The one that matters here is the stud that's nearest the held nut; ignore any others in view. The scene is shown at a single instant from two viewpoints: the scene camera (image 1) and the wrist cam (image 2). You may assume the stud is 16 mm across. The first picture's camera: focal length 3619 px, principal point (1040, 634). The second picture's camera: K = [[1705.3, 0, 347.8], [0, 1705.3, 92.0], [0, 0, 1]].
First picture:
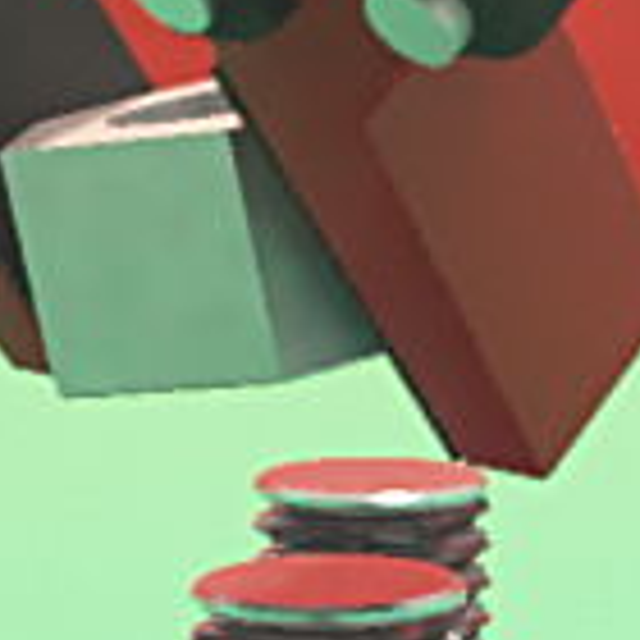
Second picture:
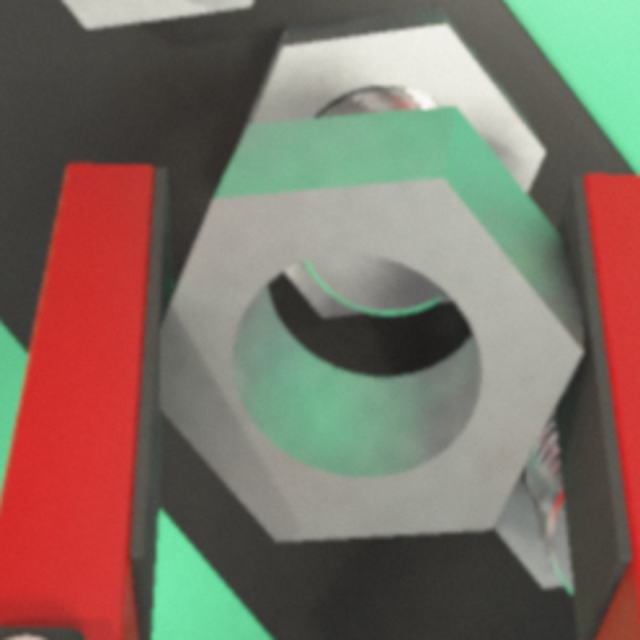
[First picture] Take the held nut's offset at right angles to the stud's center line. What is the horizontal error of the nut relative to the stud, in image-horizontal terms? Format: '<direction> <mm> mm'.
left 1 mm
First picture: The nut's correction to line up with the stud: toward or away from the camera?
Toward
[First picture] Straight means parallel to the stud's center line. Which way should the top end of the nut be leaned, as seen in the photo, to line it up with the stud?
Right
